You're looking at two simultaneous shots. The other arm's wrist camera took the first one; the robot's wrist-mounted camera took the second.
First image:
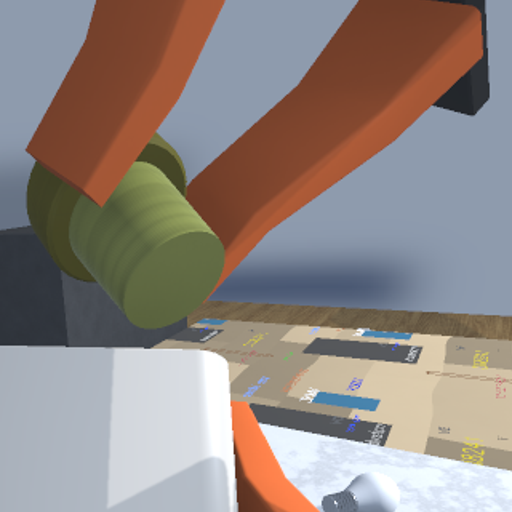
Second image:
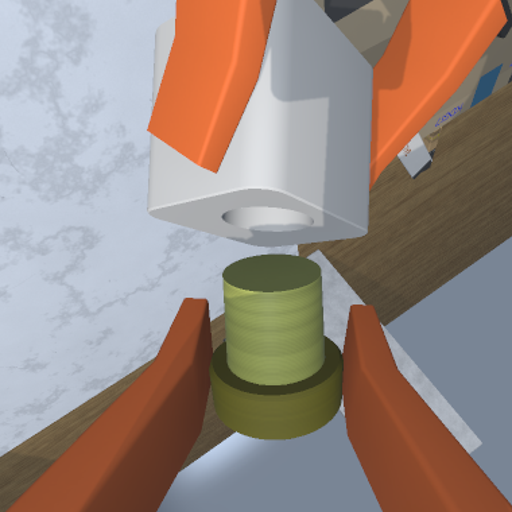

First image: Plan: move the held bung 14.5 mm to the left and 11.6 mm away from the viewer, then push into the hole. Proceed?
Not yet. Tilt the held bung's tail end 28° to the right and 14° toward the viewer, pivoting on its leading end. Then make that move, and guide it straight in.
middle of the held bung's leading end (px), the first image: [175, 283]
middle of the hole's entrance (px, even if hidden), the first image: [105, 385]
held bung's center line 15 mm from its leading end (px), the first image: [138, 240]
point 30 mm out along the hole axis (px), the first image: [106, 263]
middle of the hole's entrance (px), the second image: [268, 220]
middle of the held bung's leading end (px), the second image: [272, 271]
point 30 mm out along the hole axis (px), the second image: [263, 329]
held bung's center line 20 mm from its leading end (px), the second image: [275, 344]
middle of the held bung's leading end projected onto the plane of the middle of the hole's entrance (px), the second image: [274, 200]
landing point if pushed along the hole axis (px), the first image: [177, 360]
